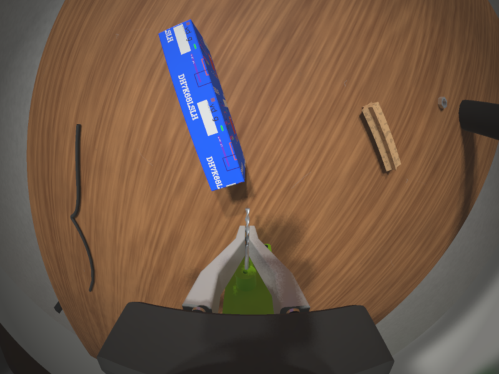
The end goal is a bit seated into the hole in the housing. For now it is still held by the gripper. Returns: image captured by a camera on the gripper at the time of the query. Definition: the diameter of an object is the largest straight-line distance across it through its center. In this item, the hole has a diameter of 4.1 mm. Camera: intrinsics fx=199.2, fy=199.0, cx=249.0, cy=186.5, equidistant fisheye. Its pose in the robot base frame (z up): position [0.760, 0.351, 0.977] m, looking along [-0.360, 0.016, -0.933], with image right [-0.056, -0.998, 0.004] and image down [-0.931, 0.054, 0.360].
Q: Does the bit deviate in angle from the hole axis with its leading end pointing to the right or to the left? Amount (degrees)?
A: 4 degrees left

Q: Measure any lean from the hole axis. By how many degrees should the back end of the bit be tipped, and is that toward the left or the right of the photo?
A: 4°, toward the left.

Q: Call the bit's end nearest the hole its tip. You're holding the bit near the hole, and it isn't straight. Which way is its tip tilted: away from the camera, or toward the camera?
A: toward

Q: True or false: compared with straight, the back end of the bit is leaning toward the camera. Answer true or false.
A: false

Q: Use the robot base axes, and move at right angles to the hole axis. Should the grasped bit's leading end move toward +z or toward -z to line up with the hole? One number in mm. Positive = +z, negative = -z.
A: 0.0

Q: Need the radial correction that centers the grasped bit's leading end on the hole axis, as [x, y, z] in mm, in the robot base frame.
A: [0.0, 1.0, 0.0]

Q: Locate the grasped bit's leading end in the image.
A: (246, 268)

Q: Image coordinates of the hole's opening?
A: (245, 271)

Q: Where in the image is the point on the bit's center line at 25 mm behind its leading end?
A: (247, 241)

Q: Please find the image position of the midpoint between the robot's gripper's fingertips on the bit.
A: (247, 234)

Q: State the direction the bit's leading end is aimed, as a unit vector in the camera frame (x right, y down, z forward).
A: [-0.02, 0.96, 0.28]

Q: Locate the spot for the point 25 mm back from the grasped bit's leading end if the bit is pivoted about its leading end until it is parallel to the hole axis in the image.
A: (244, 243)

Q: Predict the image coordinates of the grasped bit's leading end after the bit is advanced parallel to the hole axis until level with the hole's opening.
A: (246, 271)

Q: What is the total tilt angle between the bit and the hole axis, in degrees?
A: 6
